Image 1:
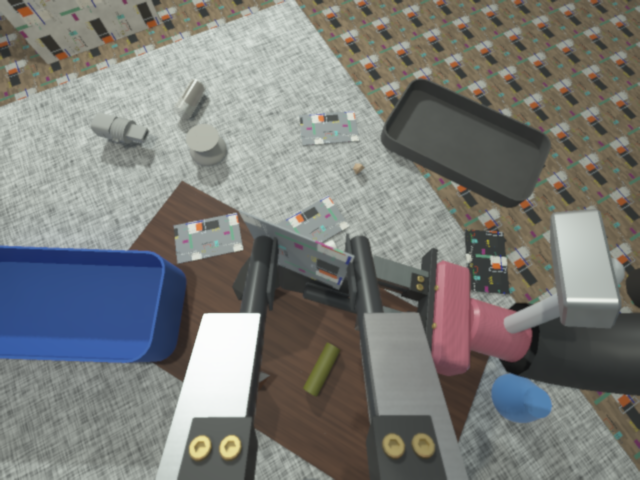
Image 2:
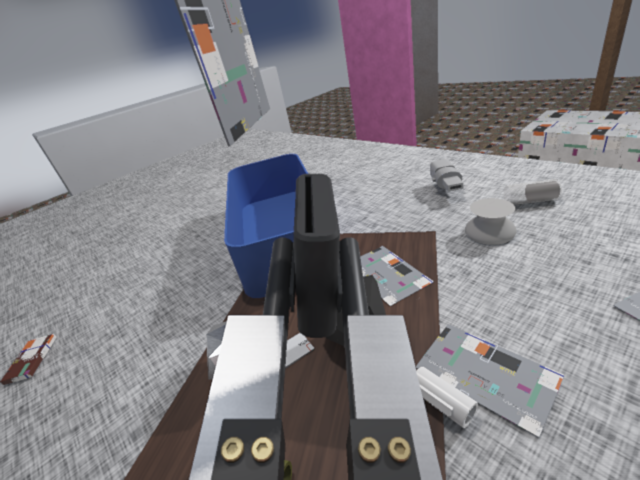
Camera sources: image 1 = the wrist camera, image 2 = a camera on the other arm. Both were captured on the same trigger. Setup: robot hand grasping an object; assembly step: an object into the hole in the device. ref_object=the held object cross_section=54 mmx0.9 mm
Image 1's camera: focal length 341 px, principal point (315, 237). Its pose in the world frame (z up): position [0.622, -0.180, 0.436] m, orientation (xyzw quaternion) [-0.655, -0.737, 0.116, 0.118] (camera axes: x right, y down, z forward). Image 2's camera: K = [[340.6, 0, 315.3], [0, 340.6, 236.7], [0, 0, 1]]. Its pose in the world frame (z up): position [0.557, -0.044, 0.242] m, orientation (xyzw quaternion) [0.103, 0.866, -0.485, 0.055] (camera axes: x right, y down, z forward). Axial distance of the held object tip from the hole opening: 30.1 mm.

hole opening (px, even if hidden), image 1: (317, 265)
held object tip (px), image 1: (301, 273)
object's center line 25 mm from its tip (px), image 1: (300, 265)
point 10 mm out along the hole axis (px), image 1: (318, 259)
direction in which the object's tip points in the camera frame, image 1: [-0.01, 0.30, 0.95]
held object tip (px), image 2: (252, 125)
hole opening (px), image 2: (308, 199)
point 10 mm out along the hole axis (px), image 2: (308, 178)
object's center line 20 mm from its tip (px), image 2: (236, 73)
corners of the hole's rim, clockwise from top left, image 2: (305, 175), (310, 175), (313, 232), (305, 232)
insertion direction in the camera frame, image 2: [0.00, 0.85, 0.53]
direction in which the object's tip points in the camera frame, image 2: [0.22, 0.83, 0.52]
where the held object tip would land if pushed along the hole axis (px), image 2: (259, 191)
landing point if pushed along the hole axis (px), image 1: (300, 289)

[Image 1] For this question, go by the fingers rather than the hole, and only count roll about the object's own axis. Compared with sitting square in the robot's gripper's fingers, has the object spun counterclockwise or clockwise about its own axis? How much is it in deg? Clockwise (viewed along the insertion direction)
23 deg clockwise

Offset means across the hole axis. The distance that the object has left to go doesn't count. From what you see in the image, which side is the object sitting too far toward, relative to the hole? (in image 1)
The left

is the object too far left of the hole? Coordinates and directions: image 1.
yes

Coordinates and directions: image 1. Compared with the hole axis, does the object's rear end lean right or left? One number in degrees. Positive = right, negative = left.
-2

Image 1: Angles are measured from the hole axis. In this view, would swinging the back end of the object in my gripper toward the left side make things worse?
Yes

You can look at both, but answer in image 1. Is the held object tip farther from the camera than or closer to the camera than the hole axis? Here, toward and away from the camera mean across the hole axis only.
closer

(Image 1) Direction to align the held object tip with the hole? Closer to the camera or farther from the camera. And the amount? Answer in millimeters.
21.6 mm farther

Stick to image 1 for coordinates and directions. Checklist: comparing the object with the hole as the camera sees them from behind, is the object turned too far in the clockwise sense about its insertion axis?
Yes

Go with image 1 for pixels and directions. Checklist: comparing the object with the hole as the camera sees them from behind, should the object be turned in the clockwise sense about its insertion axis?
No

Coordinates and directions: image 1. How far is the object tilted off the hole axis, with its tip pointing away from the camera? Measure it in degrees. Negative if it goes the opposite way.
12

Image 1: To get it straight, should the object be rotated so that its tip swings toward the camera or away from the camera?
Toward the camera
